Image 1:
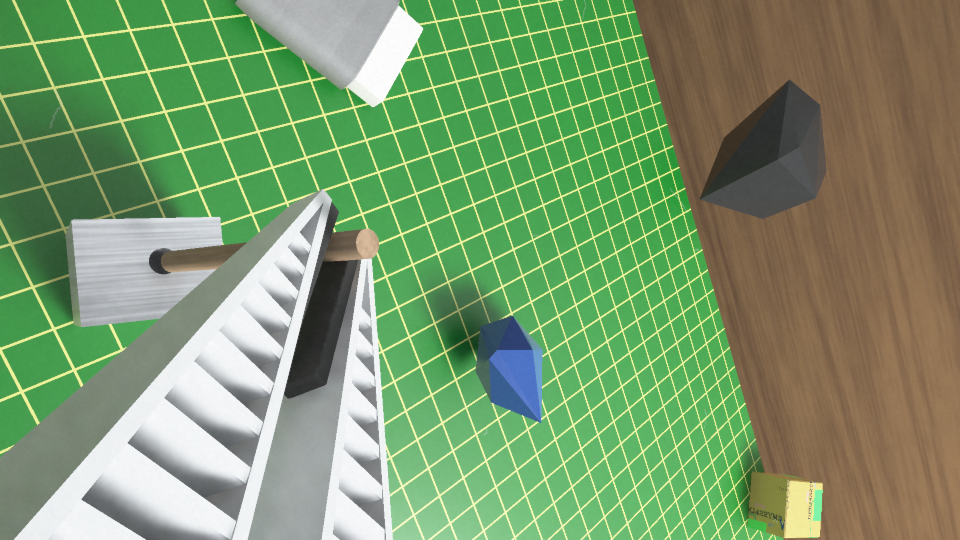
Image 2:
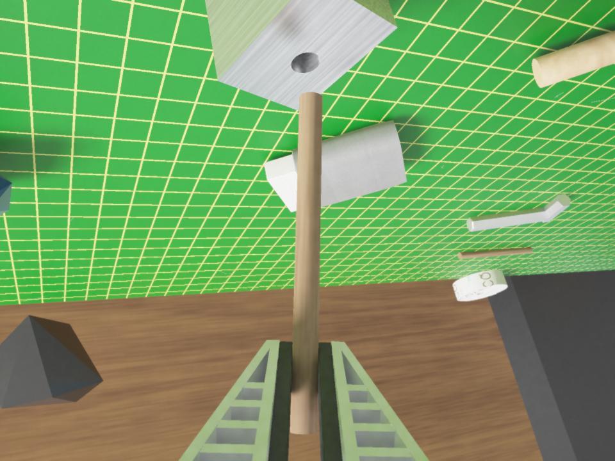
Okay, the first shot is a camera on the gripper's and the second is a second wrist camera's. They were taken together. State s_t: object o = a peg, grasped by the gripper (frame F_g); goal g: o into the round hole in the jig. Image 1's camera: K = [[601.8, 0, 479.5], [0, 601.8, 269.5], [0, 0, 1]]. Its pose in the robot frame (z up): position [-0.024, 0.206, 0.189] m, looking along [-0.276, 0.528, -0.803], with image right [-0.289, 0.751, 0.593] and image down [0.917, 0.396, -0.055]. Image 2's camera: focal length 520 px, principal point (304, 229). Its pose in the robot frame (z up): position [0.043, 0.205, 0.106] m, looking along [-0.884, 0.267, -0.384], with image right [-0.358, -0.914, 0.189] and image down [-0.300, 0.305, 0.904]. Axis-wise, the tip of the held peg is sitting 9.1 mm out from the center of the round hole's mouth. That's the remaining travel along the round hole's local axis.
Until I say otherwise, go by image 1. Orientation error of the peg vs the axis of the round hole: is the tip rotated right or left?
left

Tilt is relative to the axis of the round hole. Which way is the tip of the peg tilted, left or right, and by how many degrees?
Left, 16.1 degrees

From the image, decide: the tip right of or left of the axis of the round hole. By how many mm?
0.2 mm right

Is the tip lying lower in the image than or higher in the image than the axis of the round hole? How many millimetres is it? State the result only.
0.7 mm lower
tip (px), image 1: (171, 261)
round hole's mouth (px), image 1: (163, 261)
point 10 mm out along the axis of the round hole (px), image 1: (171, 258)
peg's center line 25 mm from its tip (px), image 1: (233, 256)
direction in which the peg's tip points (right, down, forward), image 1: [-0.79, 0.04, 0.61]
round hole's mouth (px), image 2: (305, 62)
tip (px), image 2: (311, 97)
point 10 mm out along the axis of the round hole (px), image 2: (314, 101)
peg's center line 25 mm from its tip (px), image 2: (308, 217)
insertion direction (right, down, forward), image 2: [-0.19, -0.90, 0.38]
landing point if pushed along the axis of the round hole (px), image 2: (302, 62)
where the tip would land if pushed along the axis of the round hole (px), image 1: (164, 264)

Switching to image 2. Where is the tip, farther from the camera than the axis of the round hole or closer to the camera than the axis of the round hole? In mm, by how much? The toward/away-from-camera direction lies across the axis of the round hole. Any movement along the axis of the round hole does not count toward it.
0.4 mm closer

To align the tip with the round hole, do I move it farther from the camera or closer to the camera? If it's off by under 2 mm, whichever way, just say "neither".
neither
